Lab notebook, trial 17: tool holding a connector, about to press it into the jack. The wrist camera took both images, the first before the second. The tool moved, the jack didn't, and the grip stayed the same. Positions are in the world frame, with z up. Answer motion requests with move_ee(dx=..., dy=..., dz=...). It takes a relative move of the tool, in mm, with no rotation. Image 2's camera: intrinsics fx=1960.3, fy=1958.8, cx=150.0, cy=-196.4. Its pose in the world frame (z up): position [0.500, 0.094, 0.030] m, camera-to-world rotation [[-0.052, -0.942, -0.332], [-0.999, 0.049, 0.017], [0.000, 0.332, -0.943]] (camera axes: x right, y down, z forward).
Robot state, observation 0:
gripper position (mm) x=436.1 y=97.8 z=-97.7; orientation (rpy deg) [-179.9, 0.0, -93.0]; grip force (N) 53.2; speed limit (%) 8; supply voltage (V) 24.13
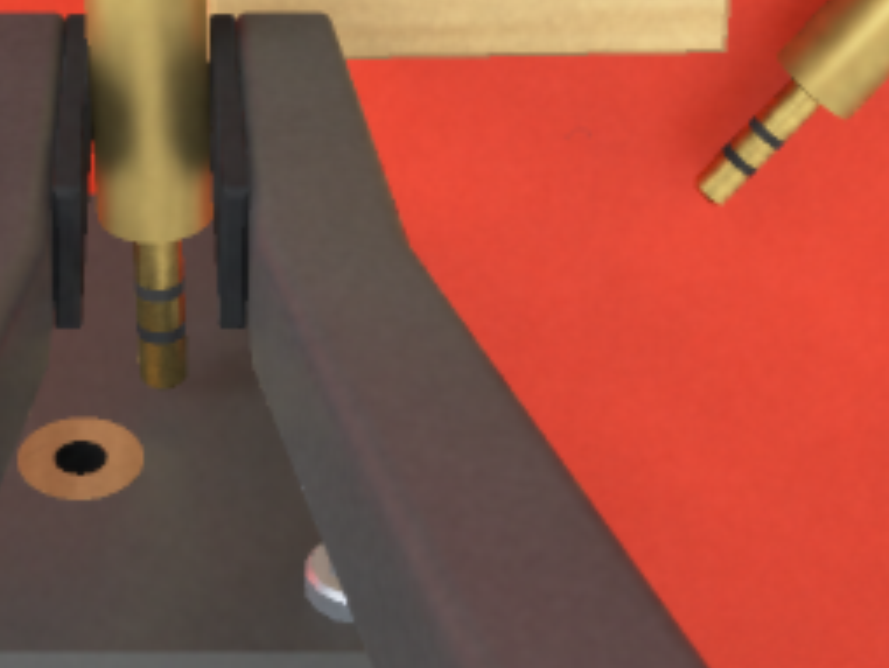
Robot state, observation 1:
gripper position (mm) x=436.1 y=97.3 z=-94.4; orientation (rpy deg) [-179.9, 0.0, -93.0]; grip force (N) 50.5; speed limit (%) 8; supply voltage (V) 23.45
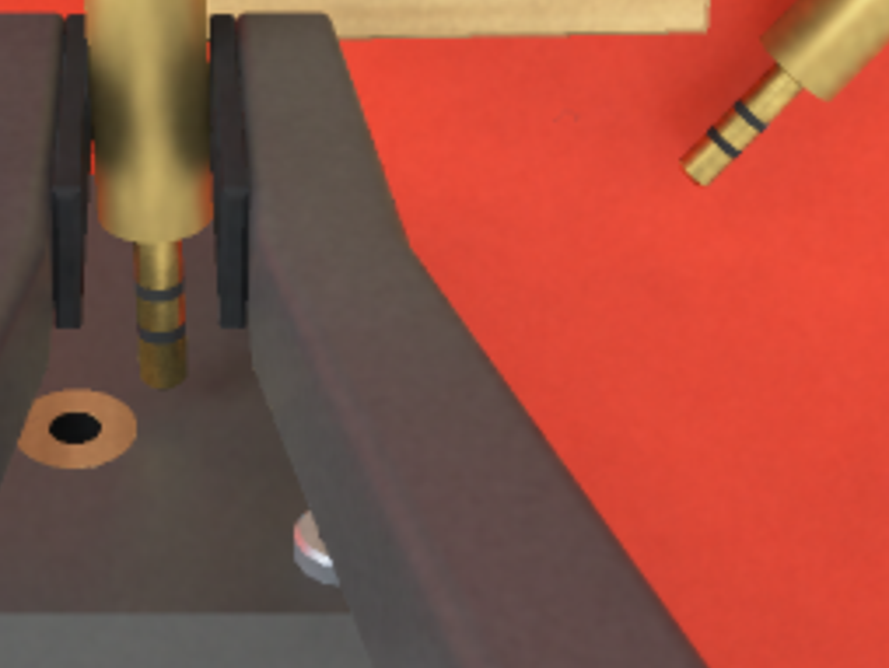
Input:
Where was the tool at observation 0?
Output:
x=436.1 y=97.8 z=-97.7
